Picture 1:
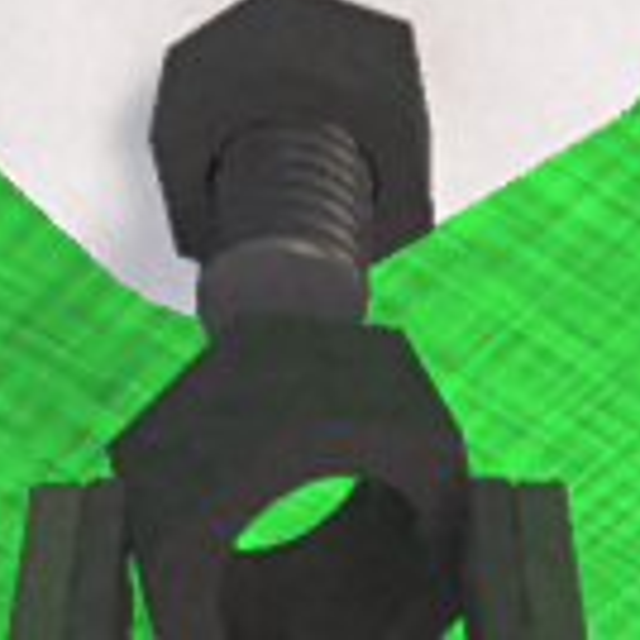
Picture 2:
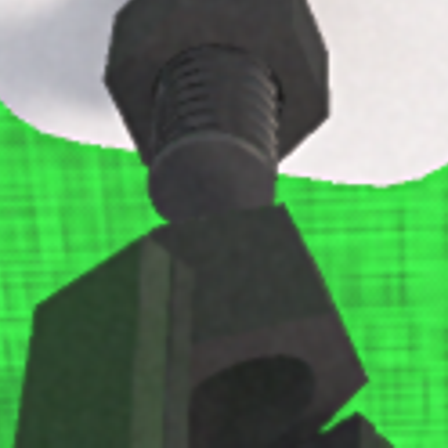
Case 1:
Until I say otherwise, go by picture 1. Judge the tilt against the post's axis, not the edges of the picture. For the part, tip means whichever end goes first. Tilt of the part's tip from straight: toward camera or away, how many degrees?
Away, 12.1°

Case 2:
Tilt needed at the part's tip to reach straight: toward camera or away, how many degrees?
Toward, 12.1°

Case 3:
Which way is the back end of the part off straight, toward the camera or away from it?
Toward the camera, by 12.1°.

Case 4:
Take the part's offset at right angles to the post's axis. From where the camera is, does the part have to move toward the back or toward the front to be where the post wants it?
front

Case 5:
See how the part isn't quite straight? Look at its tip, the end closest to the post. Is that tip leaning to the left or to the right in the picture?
Left

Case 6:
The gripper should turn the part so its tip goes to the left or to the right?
So the tip goes to the right.

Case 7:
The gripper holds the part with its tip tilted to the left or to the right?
The tip is tilted to the left.
